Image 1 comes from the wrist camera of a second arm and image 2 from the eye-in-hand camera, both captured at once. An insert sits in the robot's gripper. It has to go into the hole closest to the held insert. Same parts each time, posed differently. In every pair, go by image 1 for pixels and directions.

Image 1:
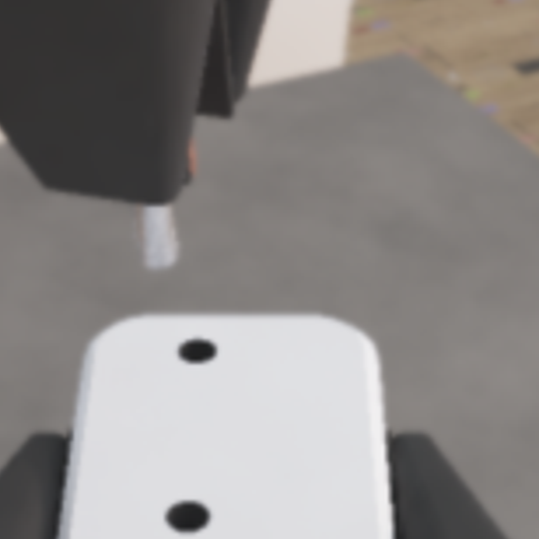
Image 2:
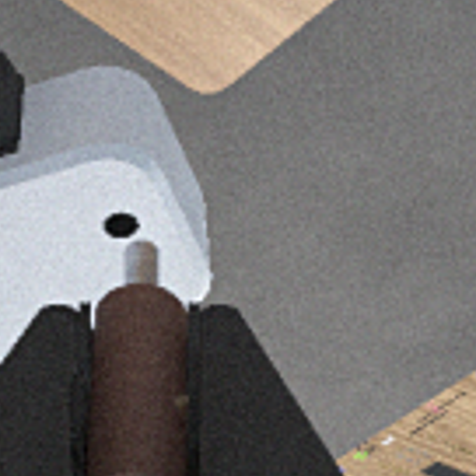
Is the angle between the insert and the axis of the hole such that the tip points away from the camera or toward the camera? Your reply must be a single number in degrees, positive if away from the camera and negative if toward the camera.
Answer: 2
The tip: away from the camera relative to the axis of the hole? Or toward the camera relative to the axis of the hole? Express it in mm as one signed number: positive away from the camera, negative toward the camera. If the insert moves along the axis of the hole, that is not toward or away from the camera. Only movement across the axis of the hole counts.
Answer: 4.2

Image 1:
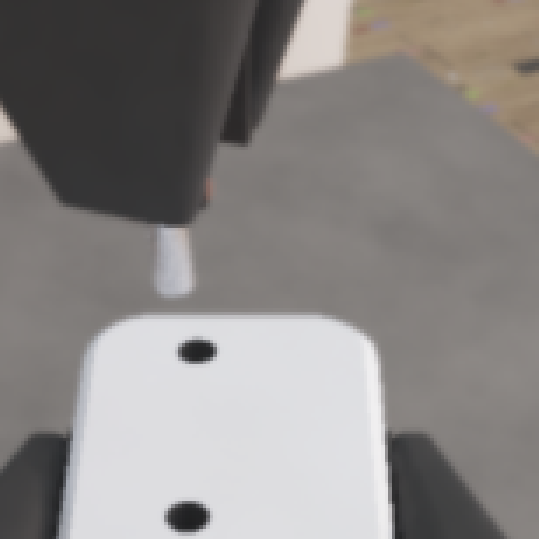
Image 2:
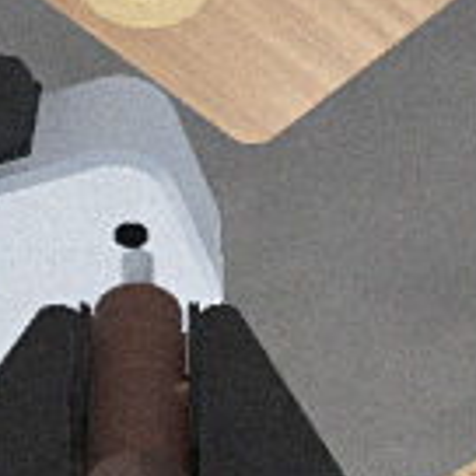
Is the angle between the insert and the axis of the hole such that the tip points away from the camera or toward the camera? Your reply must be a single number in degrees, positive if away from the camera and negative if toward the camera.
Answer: -4
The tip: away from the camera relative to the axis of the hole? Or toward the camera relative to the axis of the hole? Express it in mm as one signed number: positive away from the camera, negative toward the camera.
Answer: 2.0

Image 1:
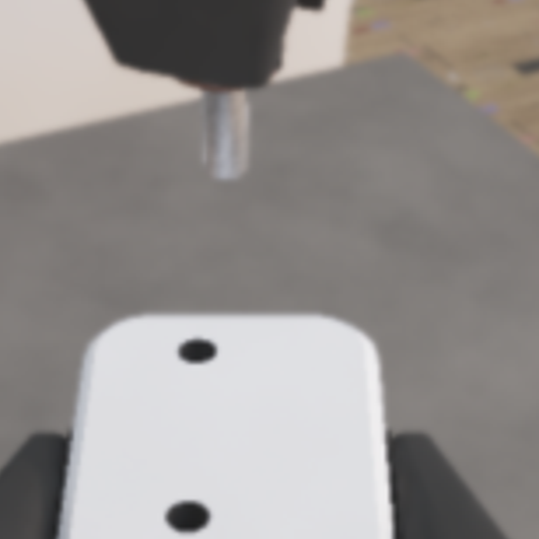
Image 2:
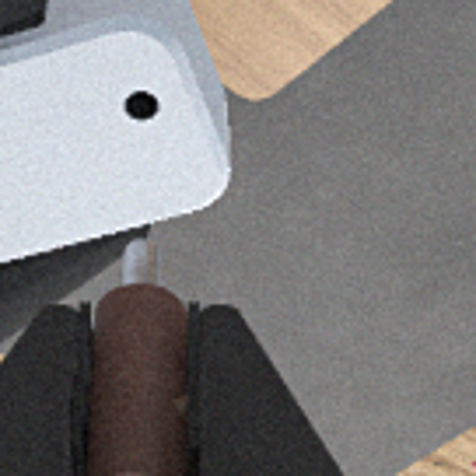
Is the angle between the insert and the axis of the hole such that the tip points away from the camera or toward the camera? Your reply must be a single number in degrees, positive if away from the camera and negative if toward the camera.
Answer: 0
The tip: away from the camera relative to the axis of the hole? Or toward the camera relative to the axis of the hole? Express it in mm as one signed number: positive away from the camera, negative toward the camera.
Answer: -1.1

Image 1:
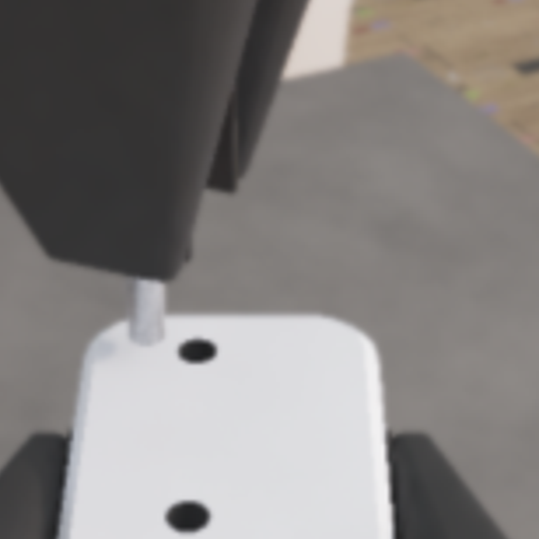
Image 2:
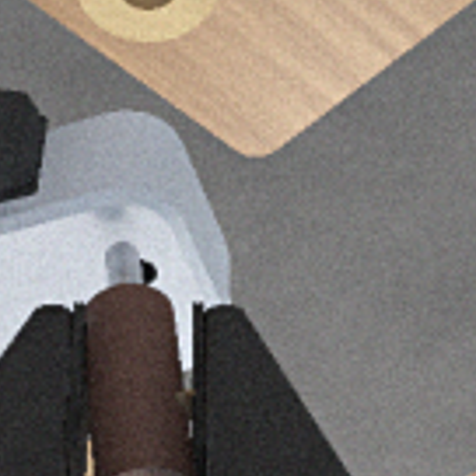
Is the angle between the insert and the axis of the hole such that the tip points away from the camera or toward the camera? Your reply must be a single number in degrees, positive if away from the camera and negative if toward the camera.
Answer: -5

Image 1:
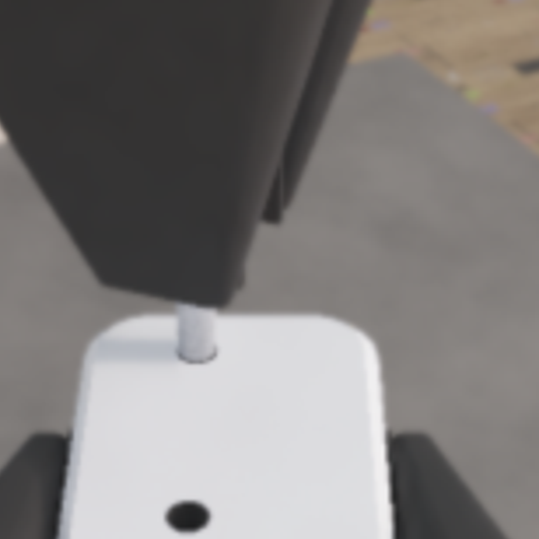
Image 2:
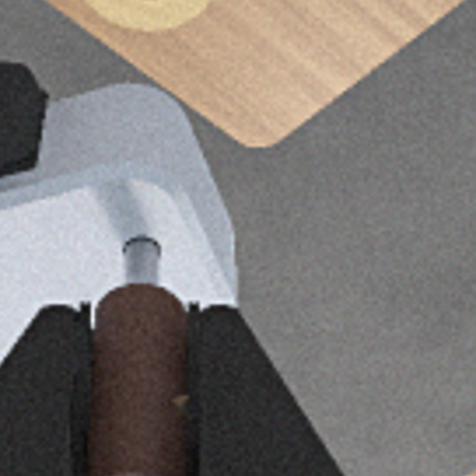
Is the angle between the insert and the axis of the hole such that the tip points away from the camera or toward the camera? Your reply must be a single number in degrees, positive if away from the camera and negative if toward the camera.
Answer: 0
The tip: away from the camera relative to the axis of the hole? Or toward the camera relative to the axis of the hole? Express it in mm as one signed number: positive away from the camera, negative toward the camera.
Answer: 0.0

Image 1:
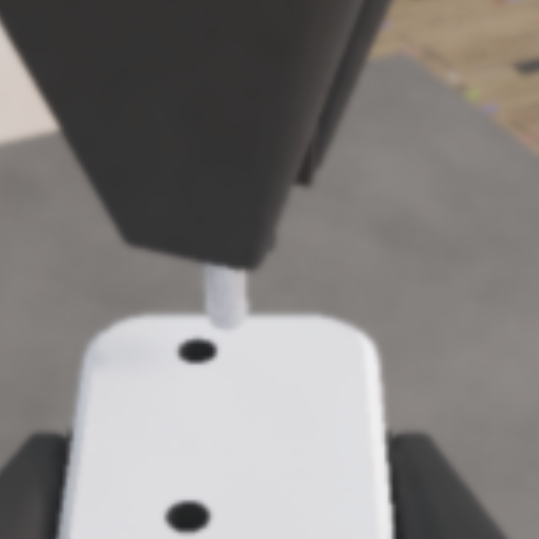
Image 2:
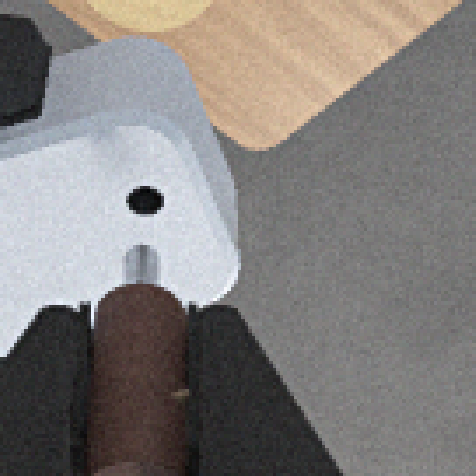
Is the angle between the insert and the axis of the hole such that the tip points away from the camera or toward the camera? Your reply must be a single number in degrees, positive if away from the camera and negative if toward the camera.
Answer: -1
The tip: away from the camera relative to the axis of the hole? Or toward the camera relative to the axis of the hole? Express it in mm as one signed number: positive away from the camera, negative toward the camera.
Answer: -1.8
